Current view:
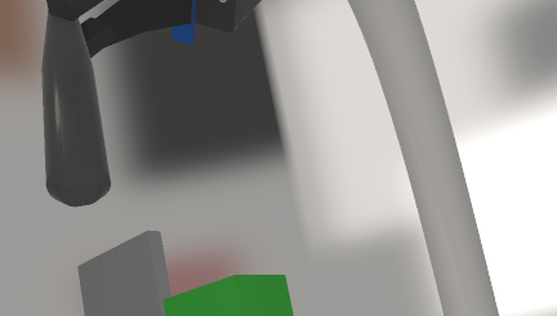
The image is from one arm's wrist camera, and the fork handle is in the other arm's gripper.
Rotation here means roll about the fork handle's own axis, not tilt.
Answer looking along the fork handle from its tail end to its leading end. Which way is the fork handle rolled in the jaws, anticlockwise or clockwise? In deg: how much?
6.3° clockwise
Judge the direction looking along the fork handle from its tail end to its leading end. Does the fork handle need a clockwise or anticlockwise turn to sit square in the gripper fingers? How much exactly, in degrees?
6.3° anticlockwise
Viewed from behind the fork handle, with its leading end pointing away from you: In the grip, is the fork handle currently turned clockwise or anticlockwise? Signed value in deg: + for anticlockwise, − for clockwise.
-6.3
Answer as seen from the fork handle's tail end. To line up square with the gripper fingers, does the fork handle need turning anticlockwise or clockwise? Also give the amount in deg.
6.3° anticlockwise
